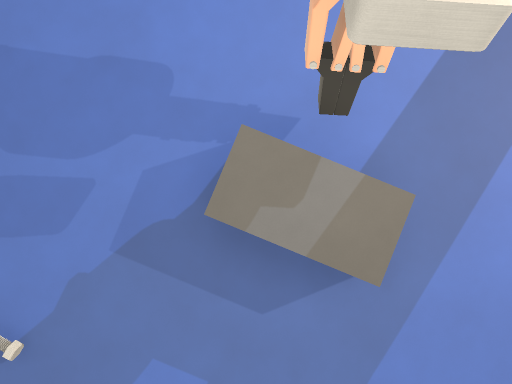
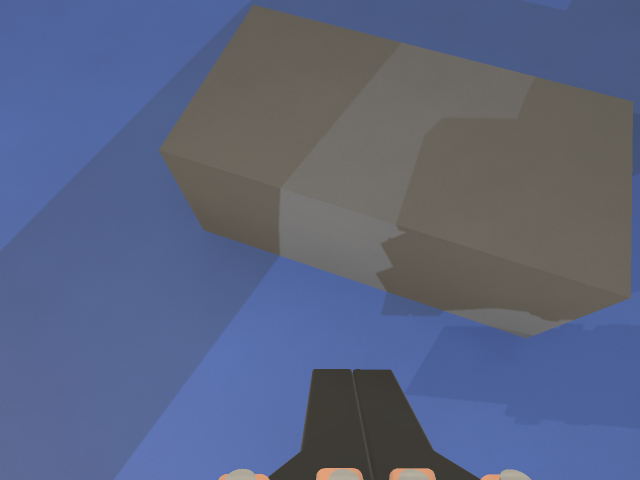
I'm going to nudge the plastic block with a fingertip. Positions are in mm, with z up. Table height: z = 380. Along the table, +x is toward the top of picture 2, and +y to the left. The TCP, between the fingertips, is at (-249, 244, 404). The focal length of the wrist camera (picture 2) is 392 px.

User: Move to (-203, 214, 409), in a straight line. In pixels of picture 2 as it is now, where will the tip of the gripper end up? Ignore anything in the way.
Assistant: (448, 228)

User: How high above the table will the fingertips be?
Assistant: 29 mm

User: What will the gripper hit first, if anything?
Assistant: The plastic block

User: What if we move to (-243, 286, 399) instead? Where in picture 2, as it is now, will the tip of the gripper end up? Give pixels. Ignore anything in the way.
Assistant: (188, 379)
